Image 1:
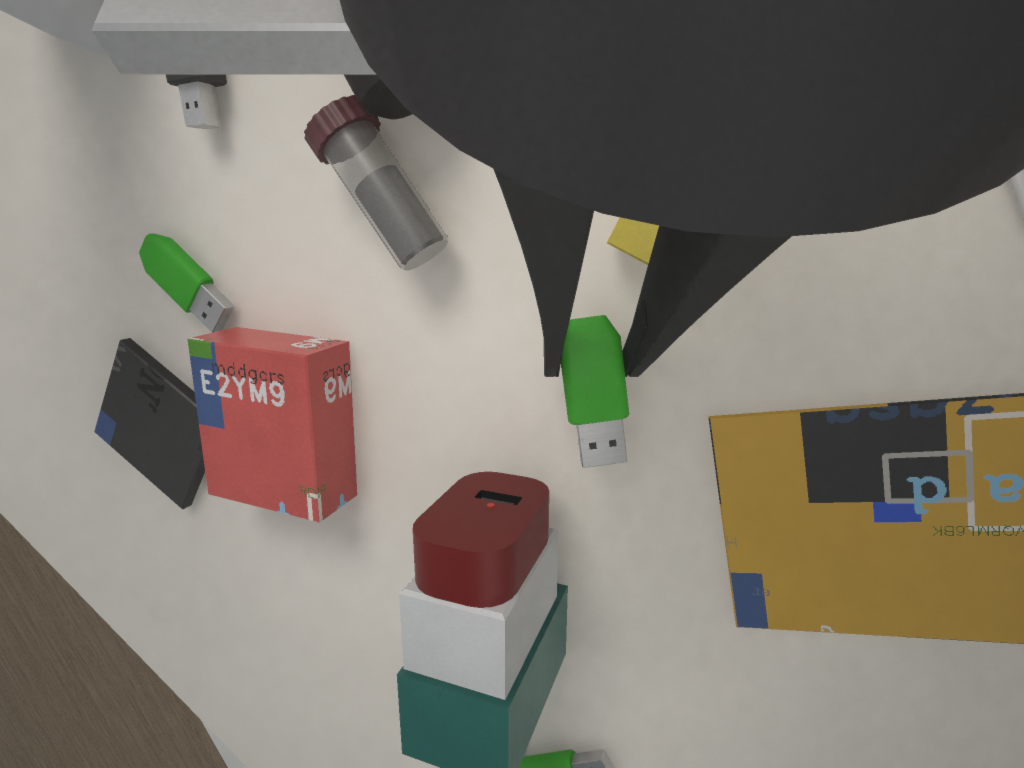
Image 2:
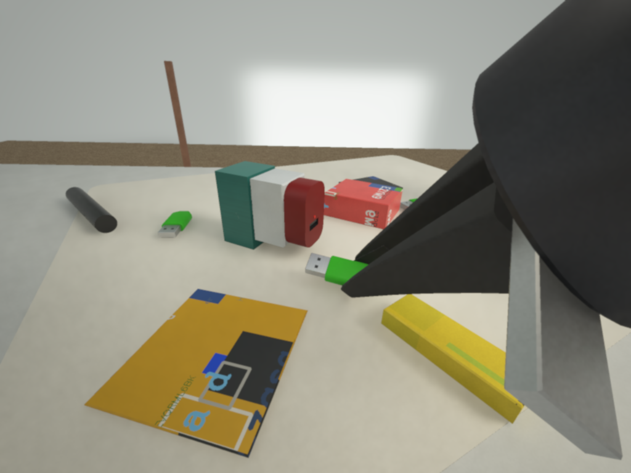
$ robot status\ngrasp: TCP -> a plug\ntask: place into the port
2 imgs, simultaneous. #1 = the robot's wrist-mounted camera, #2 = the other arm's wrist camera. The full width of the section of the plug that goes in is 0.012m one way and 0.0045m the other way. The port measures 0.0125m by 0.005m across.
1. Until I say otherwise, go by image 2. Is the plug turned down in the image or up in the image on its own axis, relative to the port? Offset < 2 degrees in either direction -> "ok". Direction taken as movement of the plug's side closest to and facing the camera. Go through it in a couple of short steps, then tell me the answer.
Across its leading end, its midline runs from [304, 271] to [311, 254]
Matched to the port, that would run from [305, 268] to [311, 257]
So it's rolled about 21° down in the image
Answer: down
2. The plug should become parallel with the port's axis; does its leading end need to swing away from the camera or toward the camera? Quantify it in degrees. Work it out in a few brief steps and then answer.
Leading end at [308, 262]
20 mm back along its center line: [341, 271]
If it were straight, that would be at [340, 272]
The difference has a component of 2.0 px away from the camera
At about 0.5 px/mm, that's 2.0 / 0.5 = 4.0 mm
Its tail end leans asin(4.0 / 20) = 12° that way, so its leading end points toward the camera
Answer: away, 12 degrees
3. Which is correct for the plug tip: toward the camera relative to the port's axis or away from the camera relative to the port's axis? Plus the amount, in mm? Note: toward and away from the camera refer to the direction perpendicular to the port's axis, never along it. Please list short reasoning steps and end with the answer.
Image 2: leading end at [308, 262], port at [314, 224]
Image 1: leading end at [604, 463], port at [498, 497]
Let g be the gap along the axis, d the offset away from image 2's camera, and s the offset downward in image 2
s ≈ 23.5 mm
In image 2 it looks 1.8 mm out along the axis: 0.92 g + 0.39 d - 0.03 s = 1.8
In image 1 it looks 28.4 mm across the axis (right is positive): -0.58 d + 0.82 s = 28.4
Solving: g = 9.4 mm, d = -15.7 mm
Answer: toward, 15.7 mm
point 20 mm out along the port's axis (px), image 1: [497, 428]
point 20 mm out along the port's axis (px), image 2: [343, 231]
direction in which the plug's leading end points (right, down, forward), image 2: [-0.96, -0.23, 0.18]
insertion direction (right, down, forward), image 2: [-0.90, -0.23, 0.38]
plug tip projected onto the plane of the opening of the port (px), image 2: [294, 258]
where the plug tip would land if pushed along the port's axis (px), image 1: [602, 495]
